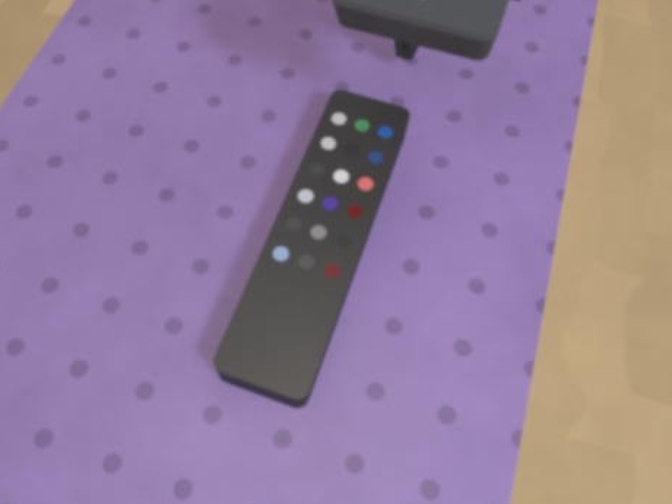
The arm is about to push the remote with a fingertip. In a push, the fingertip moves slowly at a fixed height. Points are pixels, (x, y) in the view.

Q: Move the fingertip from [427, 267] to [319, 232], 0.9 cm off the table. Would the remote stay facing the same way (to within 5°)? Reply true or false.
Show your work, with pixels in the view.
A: In the view, it goes mostly left.
The center of mass is at [320, 234].
The push's line passes through the center of mass.
Pushing left, through the center of mass, slides it with almost no turn.
Answer: true
